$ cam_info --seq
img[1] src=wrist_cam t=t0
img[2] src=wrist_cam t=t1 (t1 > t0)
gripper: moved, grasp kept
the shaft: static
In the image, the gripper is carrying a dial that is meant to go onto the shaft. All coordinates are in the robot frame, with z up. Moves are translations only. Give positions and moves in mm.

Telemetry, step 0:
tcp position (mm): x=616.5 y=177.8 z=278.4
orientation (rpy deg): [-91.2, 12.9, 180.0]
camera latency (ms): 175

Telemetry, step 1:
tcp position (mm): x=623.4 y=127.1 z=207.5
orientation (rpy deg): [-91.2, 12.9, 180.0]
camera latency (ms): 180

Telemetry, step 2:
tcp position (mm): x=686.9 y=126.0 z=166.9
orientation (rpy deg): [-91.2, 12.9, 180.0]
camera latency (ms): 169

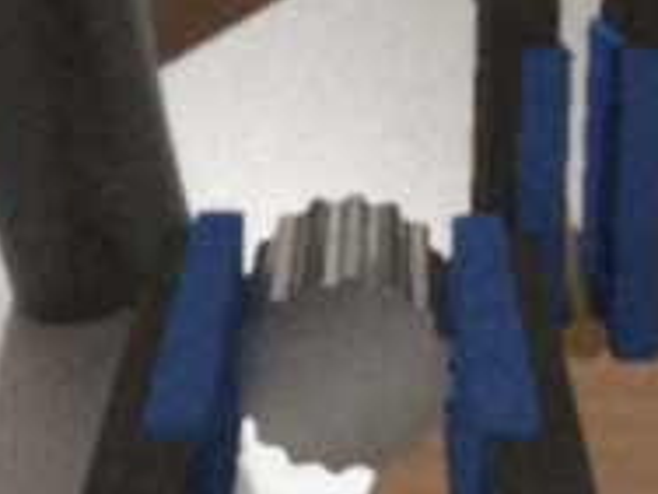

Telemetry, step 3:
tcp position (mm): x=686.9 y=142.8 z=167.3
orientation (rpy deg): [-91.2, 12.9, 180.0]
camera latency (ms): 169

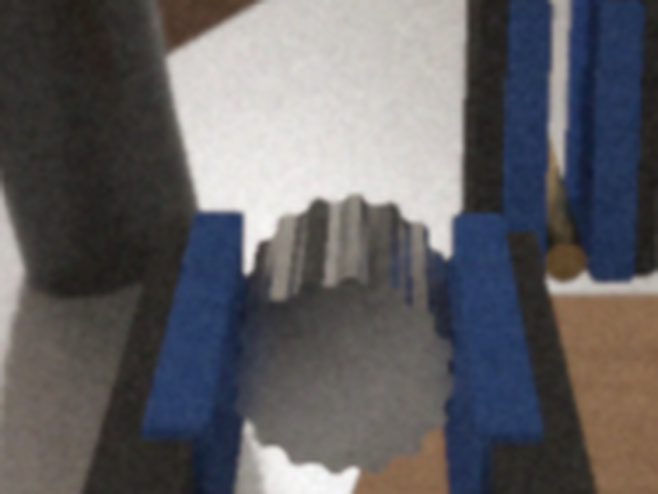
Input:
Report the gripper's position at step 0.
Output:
x=616.5 y=177.8 z=278.4

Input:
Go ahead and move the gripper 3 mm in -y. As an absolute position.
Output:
x=686.9 y=139.8 z=167.3
